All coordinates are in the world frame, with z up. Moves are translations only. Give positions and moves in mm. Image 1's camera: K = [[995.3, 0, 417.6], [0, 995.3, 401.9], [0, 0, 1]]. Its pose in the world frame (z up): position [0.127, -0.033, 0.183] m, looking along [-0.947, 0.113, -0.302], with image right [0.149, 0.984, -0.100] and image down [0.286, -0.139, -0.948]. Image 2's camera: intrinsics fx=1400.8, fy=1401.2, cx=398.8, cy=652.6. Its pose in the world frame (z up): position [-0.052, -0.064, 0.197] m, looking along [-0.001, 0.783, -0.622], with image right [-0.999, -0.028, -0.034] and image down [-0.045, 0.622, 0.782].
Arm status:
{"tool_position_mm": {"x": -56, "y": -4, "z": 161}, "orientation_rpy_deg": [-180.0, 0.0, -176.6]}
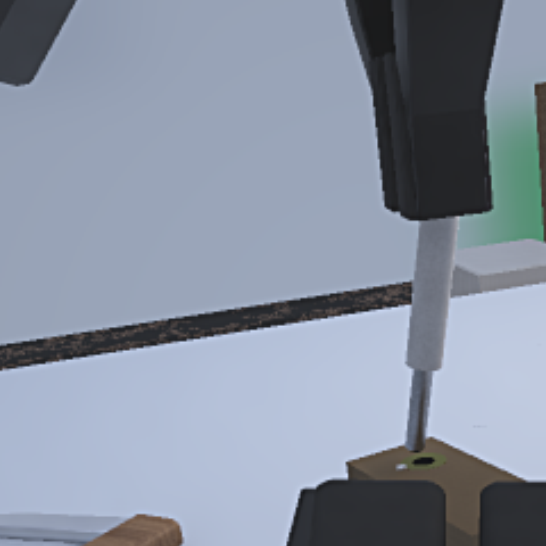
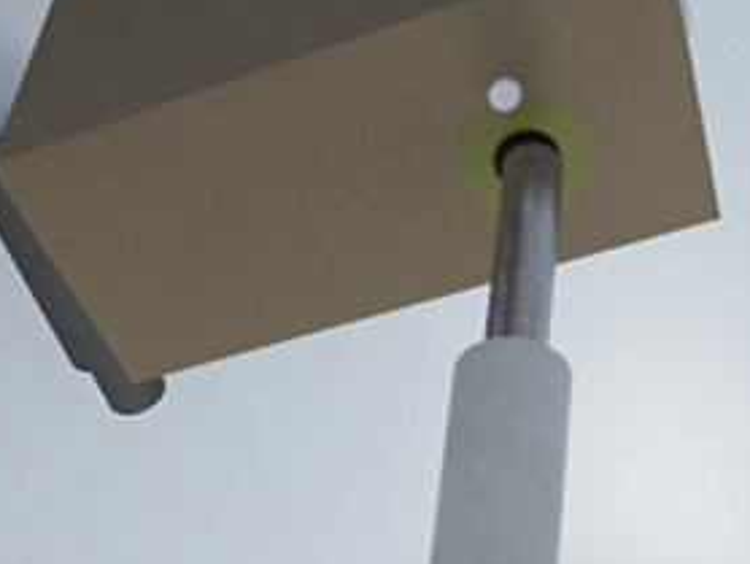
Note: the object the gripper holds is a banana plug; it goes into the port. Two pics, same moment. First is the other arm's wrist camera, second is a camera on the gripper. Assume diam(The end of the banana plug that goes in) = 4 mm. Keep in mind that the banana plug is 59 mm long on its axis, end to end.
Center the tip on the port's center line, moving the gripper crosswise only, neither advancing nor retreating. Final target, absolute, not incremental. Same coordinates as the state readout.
{"x": -56, "y": -2, "z": 161}
